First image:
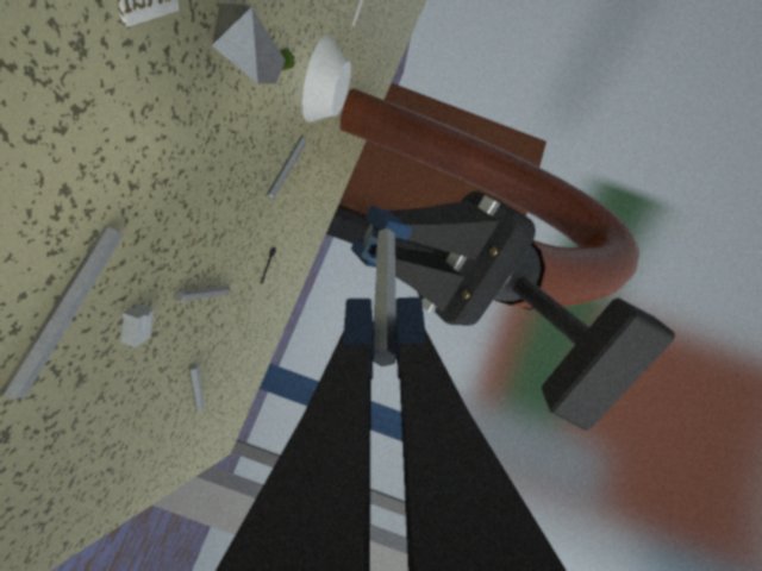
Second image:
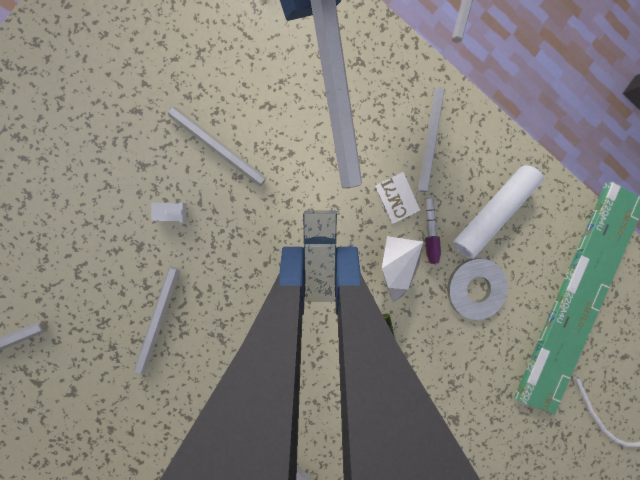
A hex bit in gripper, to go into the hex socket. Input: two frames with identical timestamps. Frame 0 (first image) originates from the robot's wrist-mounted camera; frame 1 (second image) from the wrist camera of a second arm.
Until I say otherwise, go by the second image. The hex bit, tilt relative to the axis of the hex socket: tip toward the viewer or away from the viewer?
away
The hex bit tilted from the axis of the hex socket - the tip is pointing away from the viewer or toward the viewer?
away
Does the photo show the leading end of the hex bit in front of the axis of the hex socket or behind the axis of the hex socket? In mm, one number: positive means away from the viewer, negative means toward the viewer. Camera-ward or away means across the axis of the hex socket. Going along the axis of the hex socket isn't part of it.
1
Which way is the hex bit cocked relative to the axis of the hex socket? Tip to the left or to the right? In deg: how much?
10 deg right
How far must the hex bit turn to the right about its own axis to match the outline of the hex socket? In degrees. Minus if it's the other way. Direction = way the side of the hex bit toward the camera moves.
-16
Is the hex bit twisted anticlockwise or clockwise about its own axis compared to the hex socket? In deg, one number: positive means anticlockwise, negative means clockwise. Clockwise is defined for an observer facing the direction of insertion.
16
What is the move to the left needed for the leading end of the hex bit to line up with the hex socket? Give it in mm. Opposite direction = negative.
12
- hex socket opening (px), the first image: (375, 251)
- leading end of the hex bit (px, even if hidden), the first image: (386, 235)
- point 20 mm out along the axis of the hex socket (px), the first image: (375, 265)
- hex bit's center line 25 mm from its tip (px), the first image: (385, 264)
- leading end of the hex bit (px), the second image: (352, 186)
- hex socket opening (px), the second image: (320, 212)
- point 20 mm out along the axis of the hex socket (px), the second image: (320, 155)
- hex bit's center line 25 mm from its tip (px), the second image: (340, 113)
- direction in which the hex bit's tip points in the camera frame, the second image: [0.18, 0.95, 0.26]
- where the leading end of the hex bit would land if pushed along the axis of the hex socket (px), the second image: (351, 212)
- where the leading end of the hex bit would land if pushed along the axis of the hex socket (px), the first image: (385, 230)
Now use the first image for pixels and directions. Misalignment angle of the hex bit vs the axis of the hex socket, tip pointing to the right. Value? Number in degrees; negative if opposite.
1
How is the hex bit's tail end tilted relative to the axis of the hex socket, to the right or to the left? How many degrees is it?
1 deg left
